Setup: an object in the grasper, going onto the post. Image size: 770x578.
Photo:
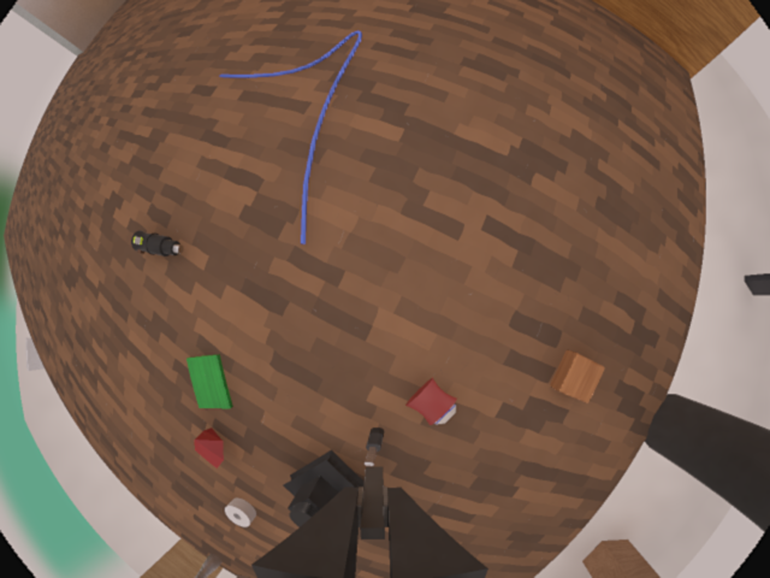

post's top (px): (369, 464)
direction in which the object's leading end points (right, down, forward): [-0.01, 0.05, 1.00]
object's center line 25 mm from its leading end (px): (373, 495)
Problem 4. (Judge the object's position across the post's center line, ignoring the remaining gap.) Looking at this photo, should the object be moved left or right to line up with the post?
It should be moved left.
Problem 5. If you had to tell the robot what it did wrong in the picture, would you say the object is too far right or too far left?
I'd say it's too far right.
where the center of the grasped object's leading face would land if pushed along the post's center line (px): (376, 464)
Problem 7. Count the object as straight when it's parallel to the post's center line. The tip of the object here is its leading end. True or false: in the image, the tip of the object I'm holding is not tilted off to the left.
False
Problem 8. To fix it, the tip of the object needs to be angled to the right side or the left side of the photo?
It needs to be angled to the right side.
